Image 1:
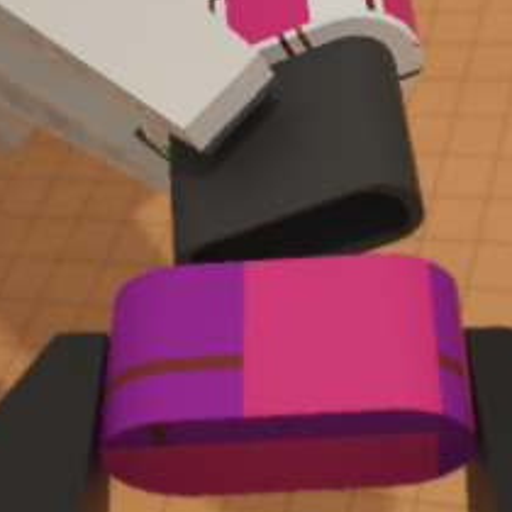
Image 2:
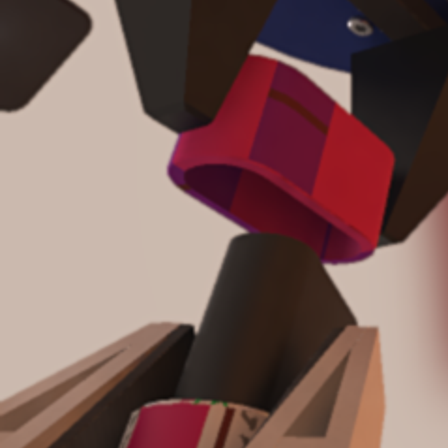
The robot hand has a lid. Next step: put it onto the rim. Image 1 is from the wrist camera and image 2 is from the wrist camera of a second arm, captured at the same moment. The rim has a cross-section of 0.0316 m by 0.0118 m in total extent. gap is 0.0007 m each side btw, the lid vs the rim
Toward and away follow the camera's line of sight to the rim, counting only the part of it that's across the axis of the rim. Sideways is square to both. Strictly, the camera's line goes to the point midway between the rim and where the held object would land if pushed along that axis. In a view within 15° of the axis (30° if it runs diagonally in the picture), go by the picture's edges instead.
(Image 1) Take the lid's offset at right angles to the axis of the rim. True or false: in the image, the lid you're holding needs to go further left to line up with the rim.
False
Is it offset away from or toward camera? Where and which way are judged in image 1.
Toward
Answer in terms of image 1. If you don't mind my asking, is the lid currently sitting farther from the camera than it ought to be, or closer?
closer
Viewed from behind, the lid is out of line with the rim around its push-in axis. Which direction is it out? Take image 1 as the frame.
Clockwise
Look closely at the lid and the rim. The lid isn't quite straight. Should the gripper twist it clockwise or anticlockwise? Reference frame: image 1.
anticlockwise
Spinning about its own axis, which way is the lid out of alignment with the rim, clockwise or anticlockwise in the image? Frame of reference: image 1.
It's out clockwise.
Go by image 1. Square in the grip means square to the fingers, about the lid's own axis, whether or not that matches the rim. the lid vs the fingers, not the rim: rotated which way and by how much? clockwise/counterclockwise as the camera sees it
counterclockwise, 4.7°
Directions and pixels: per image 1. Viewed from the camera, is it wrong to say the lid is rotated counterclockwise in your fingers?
No
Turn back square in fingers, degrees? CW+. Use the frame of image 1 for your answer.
+4.7°
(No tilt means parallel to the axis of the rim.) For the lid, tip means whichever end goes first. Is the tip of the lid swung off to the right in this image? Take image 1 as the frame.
Yes.
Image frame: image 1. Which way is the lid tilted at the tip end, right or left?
Right
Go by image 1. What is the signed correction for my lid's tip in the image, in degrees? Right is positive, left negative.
-4.3°
